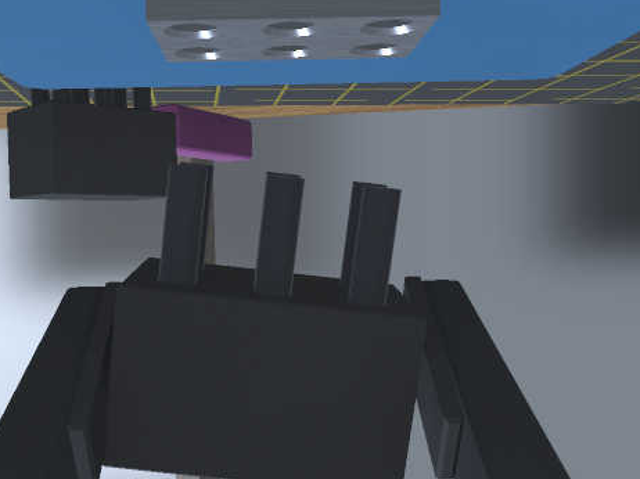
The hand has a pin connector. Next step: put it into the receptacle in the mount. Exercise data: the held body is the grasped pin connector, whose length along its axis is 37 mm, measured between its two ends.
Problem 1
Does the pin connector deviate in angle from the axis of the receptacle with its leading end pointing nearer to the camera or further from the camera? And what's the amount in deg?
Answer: 6° nearer
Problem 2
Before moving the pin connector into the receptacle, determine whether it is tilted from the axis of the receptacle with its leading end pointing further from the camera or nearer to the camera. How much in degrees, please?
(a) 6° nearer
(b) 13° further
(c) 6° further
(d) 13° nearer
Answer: a
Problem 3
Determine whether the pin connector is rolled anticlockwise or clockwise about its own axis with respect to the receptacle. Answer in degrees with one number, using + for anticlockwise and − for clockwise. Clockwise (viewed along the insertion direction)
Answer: 0
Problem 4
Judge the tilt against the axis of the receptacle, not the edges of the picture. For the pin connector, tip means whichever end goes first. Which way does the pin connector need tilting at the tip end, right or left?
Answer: Left
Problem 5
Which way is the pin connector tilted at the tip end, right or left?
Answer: Right
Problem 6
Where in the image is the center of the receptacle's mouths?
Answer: (289,41)
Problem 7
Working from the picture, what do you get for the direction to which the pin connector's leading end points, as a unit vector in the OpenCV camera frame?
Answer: [0.11, -0.98, -0.17]
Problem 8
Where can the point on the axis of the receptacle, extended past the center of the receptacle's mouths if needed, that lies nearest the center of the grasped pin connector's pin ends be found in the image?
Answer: (292,175)
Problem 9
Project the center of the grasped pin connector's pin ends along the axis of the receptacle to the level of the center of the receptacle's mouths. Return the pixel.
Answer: (282,40)
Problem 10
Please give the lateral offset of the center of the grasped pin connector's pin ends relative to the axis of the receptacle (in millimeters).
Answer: 1
